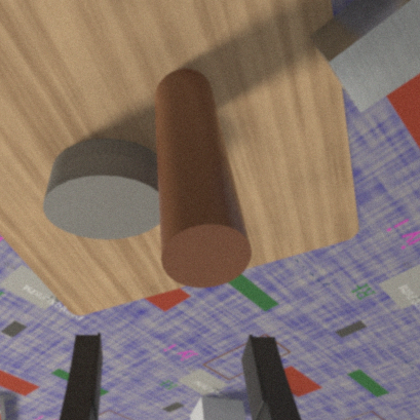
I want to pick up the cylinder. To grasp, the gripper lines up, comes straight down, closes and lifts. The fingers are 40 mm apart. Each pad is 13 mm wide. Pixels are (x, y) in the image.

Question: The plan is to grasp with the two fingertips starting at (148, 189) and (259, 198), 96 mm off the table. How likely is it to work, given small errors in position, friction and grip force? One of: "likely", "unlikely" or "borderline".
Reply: borderline
